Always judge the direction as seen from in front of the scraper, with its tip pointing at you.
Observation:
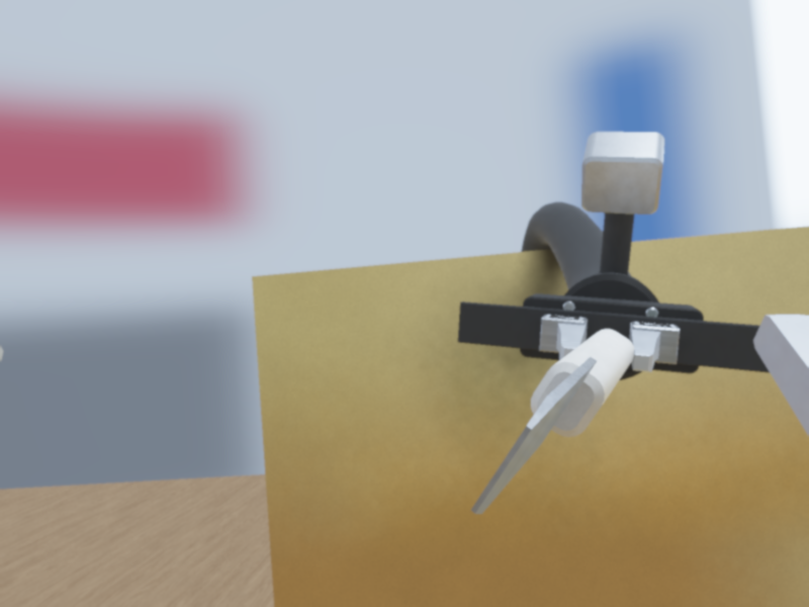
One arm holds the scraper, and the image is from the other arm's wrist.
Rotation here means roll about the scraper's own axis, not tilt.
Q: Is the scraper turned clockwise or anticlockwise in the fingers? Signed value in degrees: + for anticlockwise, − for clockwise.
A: -27.9
